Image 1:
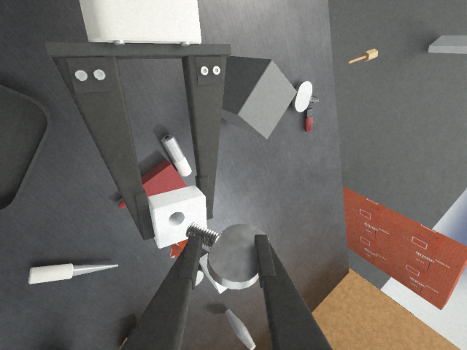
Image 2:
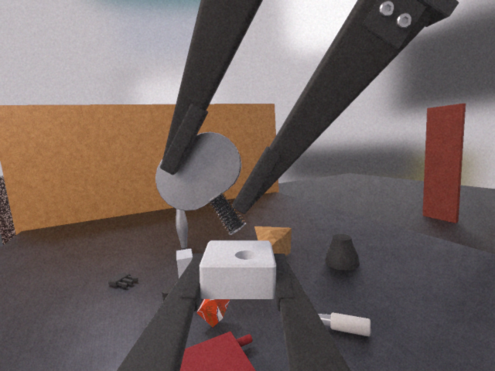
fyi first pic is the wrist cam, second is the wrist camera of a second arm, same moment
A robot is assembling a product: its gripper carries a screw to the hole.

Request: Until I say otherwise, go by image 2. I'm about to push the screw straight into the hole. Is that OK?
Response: Not yet. Swing the screw's rear end 33.8° right and 9.7° closer to the camera, pivoting on its tip. Shift the screw 3.7 mm right and 1.1 mm closer to the camera. Then guide it straight in.
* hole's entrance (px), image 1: (176, 218)
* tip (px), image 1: (189, 229)
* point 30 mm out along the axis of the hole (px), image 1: (195, 248)
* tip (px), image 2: (237, 229)
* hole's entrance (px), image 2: (245, 254)
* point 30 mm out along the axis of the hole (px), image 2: (245, 194)
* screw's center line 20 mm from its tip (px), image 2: (214, 194)
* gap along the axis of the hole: 12.6 mm
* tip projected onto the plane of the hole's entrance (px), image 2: (238, 254)
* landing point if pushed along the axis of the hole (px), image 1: (182, 218)

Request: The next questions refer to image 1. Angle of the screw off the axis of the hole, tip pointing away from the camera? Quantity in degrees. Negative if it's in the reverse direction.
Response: -21.2

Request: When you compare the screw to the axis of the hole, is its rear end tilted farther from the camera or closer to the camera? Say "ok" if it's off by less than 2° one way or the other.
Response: farther
